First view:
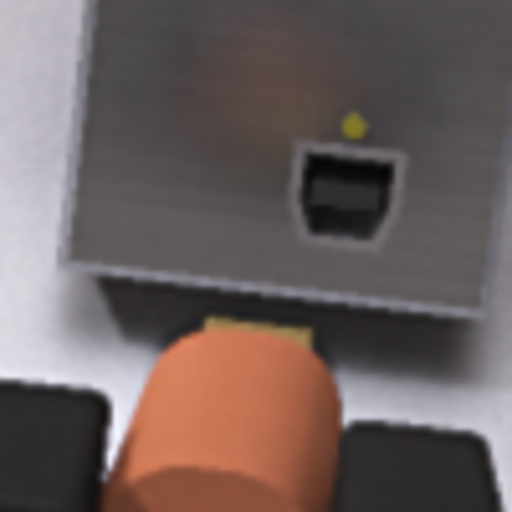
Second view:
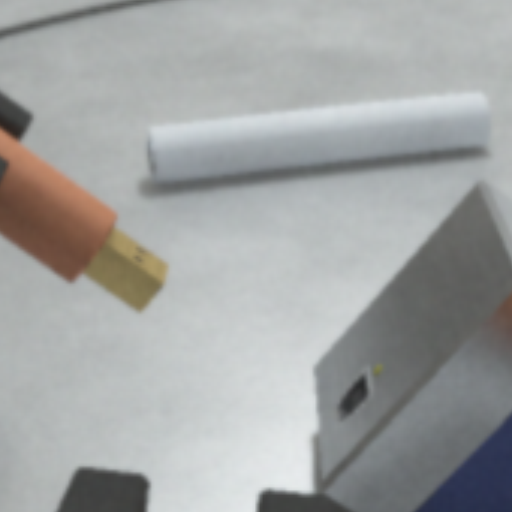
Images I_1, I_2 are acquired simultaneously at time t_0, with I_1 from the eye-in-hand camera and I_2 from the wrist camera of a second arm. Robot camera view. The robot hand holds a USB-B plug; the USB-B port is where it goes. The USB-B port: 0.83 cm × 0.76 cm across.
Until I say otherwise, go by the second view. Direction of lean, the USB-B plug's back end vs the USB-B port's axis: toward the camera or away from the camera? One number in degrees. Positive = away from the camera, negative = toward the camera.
2
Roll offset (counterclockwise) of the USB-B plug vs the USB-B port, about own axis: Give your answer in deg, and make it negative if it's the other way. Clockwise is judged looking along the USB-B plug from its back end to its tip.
0
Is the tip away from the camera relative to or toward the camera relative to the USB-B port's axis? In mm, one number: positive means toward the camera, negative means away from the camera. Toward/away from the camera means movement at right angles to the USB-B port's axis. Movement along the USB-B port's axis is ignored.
-8.4
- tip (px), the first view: [254, 369]
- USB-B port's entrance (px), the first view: [345, 197]
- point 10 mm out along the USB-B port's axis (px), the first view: [345, 221]
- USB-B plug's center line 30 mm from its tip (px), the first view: [220, 498]
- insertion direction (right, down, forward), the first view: [-0.01, -0.15, 0.99]
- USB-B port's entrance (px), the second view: [352, 398]
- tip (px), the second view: [155, 291]
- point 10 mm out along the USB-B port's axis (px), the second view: [305, 366]
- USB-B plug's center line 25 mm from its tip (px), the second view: [29, 203]
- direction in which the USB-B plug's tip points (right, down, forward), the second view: [0.79, 0.56, 0.23]
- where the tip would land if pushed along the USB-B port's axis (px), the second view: [326, 407]
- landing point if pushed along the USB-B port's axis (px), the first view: [267, 259]
